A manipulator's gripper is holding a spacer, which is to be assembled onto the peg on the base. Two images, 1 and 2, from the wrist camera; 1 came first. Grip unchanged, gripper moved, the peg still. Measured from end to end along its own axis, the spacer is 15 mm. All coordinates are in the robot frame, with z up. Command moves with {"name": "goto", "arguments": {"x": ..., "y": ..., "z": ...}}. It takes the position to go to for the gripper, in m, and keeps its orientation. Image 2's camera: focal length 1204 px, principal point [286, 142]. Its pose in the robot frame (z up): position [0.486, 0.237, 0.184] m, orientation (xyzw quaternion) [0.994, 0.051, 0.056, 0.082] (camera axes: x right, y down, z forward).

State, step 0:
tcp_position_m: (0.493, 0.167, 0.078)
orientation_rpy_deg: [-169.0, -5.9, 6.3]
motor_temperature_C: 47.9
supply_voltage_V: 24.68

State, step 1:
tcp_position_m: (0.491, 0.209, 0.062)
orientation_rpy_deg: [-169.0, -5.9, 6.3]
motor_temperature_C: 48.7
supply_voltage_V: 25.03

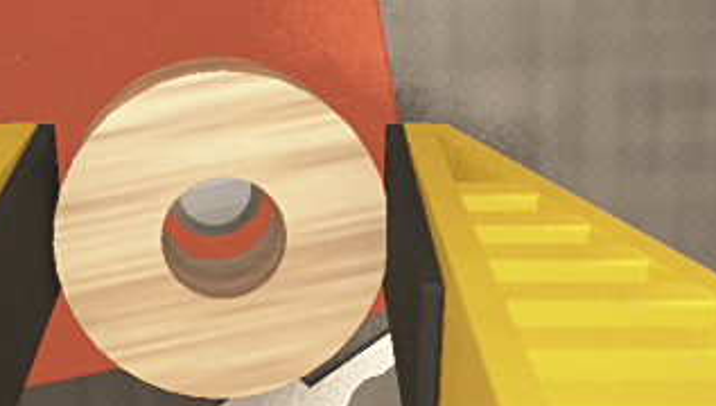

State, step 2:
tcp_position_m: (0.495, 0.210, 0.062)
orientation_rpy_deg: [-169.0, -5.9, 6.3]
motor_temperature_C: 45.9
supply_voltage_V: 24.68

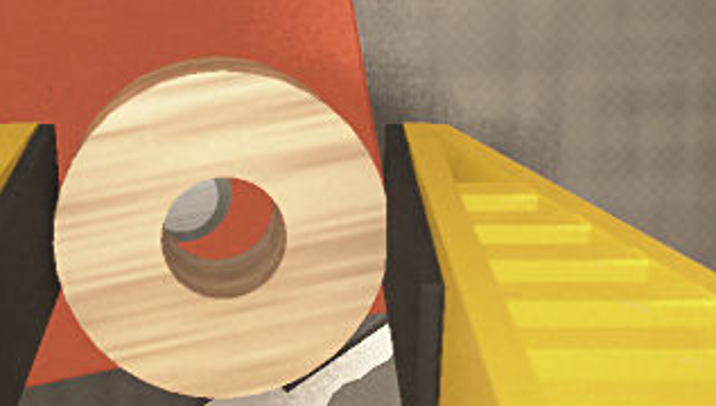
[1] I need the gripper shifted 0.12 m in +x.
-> {"name": "goto", "arguments": {"x": 0.615, "y": 0.210, "z": 0.062}}
